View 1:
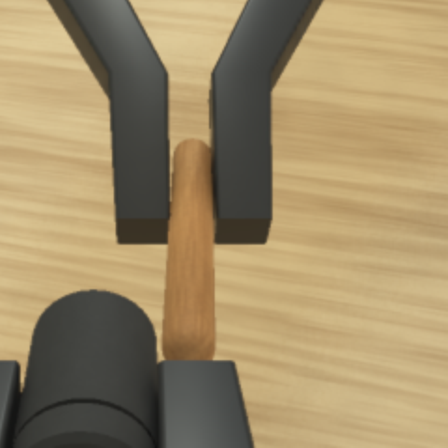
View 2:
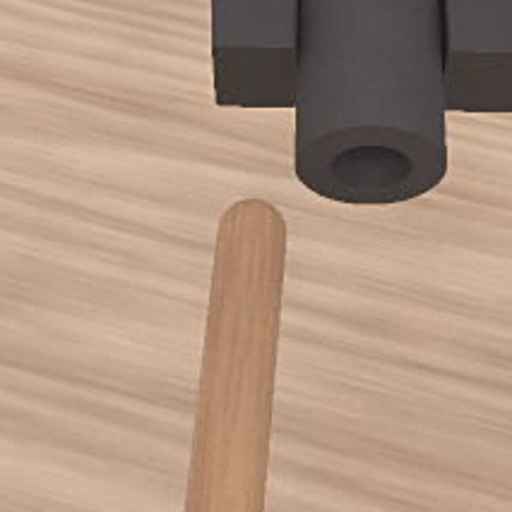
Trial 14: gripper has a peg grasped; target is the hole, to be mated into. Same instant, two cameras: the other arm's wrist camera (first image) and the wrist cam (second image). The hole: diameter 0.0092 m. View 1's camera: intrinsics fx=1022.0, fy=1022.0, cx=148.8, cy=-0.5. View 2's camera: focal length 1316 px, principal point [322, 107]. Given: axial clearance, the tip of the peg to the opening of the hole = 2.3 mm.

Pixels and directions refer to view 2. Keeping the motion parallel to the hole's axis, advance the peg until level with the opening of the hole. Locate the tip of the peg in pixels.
[256, 186]
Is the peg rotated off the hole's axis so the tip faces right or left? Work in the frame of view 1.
Left
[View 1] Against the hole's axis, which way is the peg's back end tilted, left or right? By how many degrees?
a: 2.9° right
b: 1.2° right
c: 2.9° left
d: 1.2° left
a
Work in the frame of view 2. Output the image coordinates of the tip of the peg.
[255, 203]
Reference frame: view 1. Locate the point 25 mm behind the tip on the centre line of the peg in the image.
[190, 265]
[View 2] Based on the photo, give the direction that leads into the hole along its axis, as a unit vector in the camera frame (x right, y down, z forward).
[0.01, -0.83, 0.56]
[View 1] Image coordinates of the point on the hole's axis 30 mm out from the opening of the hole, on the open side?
[103, 231]
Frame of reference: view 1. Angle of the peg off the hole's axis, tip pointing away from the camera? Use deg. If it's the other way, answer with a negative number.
0.0
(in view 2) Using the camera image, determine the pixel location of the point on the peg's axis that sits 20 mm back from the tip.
[238, 369]
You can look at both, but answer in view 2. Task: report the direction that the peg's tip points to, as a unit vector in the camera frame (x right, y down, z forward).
[0.06, -0.83, 0.56]
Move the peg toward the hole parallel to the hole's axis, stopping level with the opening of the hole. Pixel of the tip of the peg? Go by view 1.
[188, 373]
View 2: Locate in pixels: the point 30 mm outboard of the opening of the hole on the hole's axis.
[374, 427]
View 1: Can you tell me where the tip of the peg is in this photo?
[188, 362]
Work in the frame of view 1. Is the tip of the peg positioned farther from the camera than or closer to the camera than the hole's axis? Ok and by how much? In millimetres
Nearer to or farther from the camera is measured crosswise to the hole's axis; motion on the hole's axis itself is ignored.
4.5 mm farther
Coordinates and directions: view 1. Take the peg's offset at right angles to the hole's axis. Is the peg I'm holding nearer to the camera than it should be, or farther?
It's farther than it should be.
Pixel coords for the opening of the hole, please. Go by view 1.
[94, 344]
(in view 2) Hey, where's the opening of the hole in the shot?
[370, 167]
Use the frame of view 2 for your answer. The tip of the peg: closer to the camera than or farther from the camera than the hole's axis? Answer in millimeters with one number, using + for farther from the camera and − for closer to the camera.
4.5
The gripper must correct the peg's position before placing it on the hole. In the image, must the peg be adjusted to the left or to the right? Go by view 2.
To the right
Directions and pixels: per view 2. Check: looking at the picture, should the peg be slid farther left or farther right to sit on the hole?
Farther right
